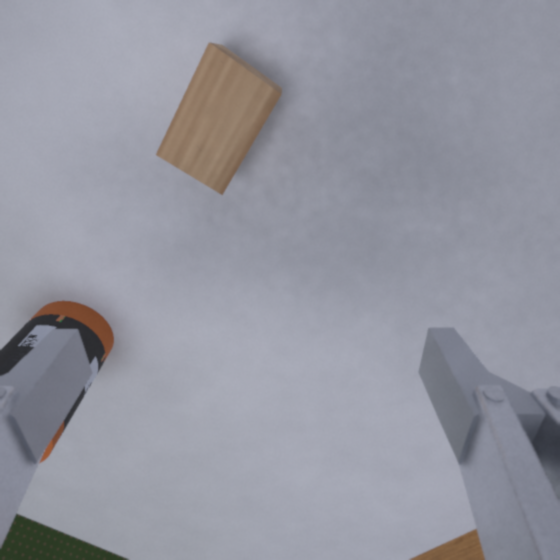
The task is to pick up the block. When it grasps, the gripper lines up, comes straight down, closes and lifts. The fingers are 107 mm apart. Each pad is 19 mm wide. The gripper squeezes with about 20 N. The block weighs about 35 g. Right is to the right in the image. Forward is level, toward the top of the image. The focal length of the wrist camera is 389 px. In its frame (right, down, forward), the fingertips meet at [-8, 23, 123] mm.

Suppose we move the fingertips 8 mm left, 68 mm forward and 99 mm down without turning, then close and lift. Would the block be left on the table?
No
